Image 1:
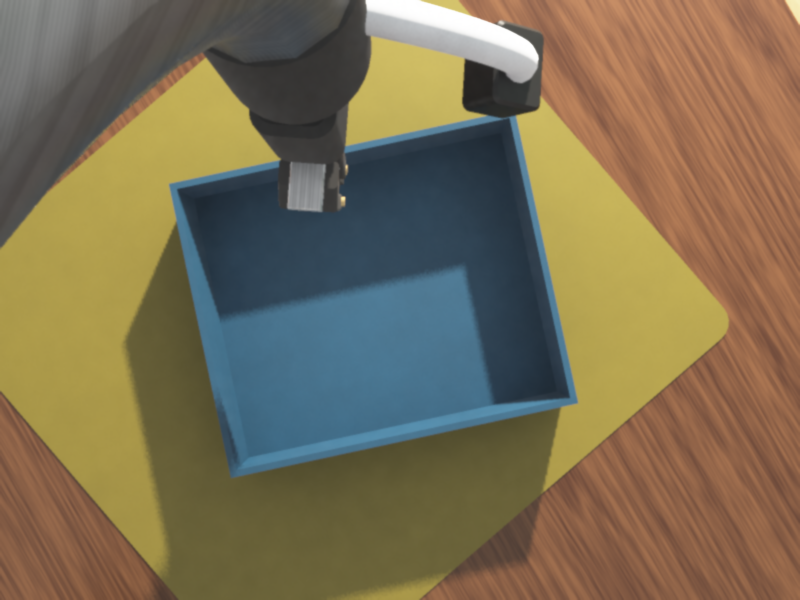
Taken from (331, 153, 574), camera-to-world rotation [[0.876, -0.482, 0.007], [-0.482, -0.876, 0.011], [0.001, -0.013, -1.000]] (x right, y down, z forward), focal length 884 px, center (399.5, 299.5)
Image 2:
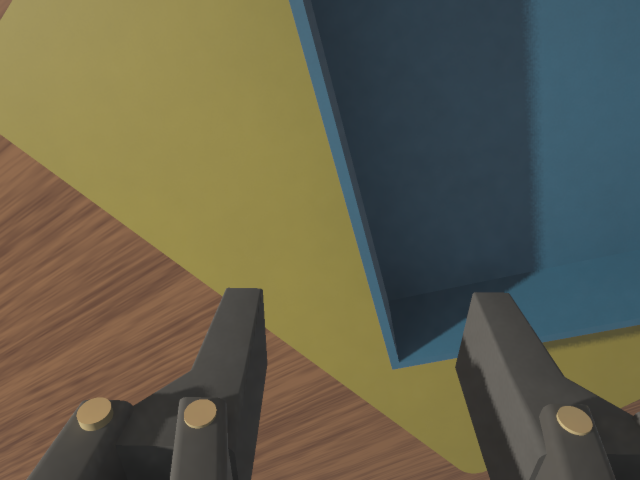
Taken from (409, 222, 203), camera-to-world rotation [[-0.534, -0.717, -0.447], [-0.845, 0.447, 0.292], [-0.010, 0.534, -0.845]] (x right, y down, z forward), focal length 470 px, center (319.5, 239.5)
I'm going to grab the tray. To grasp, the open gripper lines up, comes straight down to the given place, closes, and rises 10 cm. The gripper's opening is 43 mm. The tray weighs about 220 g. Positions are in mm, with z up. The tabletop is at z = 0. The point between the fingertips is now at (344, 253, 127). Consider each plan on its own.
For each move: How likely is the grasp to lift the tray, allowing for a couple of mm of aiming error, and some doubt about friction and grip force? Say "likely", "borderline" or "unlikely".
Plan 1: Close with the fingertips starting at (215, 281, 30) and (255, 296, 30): unlikely
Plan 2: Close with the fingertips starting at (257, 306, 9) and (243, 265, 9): unlikely
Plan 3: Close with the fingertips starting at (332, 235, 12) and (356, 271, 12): likely
